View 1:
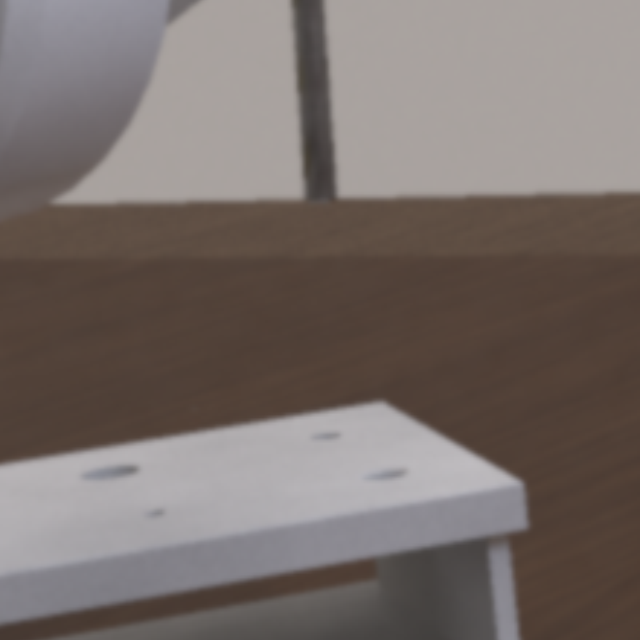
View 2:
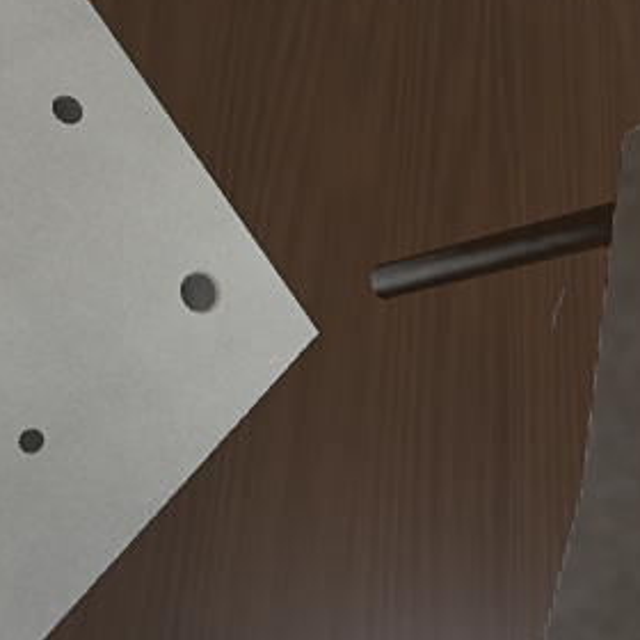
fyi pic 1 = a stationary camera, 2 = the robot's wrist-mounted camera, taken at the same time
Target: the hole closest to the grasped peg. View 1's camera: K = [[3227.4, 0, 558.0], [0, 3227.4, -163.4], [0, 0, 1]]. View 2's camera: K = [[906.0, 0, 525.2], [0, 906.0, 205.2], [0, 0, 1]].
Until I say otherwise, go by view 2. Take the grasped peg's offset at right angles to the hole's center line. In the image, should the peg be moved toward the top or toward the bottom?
Top
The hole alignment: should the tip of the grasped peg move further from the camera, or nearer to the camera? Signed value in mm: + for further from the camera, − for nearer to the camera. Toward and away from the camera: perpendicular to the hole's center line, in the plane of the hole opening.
4
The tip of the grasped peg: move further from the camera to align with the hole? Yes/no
Yes
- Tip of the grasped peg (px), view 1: (321, 200)
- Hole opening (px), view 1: (383, 474)
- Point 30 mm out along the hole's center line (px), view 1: (361, 267)
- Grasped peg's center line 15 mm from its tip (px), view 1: (314, 95)
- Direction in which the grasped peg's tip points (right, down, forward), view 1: [0.06, 1.00, 0.05]
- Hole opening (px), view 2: (200, 291)
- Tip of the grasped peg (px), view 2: (380, 282)
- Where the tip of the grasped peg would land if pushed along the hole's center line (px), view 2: (192, 336)
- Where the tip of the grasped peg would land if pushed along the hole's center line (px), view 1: (351, 486)
